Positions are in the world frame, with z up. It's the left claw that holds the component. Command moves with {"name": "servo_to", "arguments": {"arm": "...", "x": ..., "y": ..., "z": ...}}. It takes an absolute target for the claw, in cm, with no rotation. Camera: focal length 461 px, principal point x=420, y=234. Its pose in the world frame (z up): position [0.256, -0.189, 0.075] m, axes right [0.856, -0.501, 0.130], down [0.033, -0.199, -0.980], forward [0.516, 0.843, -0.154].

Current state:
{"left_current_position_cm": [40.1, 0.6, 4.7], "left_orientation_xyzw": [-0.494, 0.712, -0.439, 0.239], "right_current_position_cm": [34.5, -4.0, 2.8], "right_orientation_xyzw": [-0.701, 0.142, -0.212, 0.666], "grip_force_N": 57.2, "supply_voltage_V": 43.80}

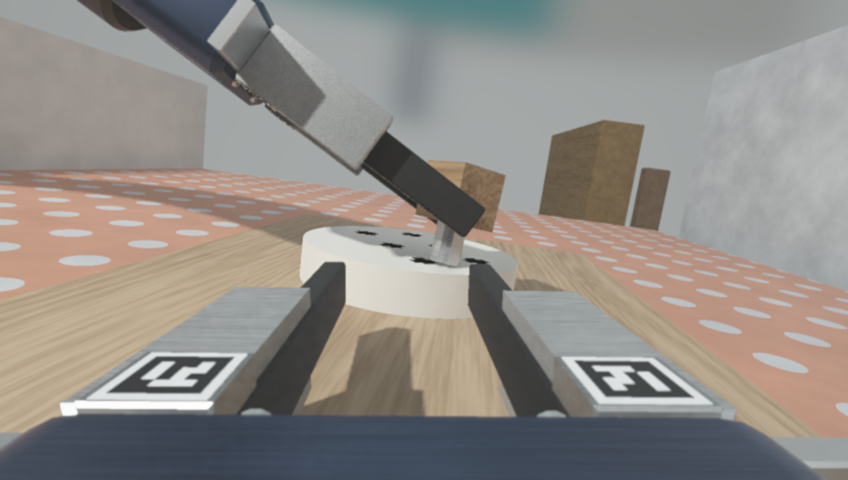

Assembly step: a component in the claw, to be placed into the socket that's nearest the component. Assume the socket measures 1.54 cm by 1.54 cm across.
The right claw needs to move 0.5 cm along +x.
{"name": "servo_to", "arguments": {"arm": "right", "x": 35.0, "y": -4.0, "z": 2.8}}
